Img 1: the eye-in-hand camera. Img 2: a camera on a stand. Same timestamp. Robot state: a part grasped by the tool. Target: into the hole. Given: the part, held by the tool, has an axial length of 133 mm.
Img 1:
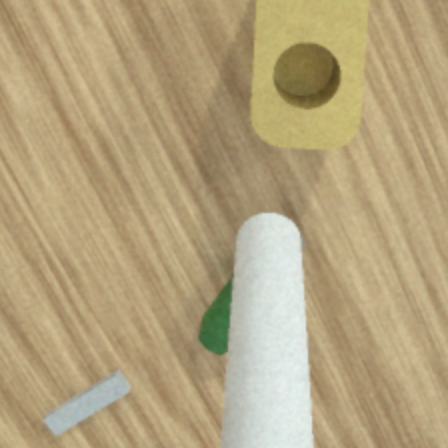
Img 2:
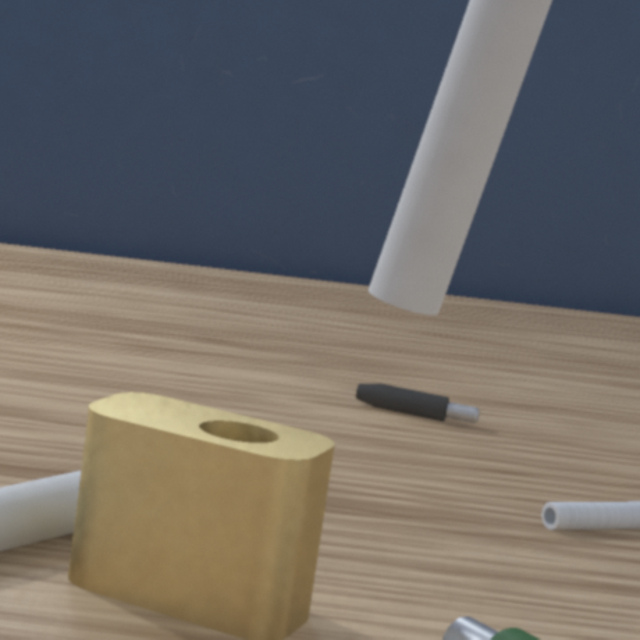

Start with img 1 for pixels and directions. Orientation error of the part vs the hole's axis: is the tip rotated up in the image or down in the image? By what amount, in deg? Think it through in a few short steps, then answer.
Tip at (268, 241)
50 mm back along its center line: (267, 378)
If it were straight, that would be at (269, 332)
The difference has a component of 47.9 px down in the image
At about 5.19 px/mm, that's 47.9 / 5.19 = 9.2 mm
Its rear end leans asin(9.2 / 50) = 11° that way, so its tip points up in the image
So: up, 11 degrees

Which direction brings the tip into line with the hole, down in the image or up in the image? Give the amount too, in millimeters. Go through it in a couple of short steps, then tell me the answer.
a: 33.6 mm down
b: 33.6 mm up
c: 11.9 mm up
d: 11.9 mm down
Tip at (268, 241), hole at (307, 75)
Gap along the axis ≈ 37.1 mm
Pushed straight in, it lands at (268, 199)
Its miss has a component of 123.5 px down in the image
Scale that way ≈ 3.68 px/mm
Offset = 123.5 / 3.68 = 33.6 mm
So: b

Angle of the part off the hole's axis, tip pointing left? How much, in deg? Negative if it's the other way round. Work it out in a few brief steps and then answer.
Tip at (268, 241)
50 mm back along its center line: (267, 378)
If it were straight, that would be at (269, 332)
The difference has a component of 2.2 px left
At about 5.83 px/mm, that's 2.2 / 5.83 = 0.4 mm
Its rear end leans asin(0.4 / 50) = 0° that way
So: 0
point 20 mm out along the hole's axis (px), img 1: (311, 85)
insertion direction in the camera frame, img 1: [0.00, -0.30, 0.95]
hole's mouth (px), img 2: (238, 431)
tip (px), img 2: (403, 301)
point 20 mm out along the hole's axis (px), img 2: (251, 343)
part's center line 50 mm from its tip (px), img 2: (487, 65)
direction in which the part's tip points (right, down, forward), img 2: [-0.27, 0.93, 0.25]
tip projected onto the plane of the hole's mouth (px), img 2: (376, 475)

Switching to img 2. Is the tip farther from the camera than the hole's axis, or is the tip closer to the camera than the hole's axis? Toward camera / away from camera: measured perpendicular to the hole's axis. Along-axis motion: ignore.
closer

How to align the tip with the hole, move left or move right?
left

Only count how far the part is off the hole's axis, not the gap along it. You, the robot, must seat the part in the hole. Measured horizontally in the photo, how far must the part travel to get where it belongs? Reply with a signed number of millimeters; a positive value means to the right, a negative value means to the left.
-29.8 mm
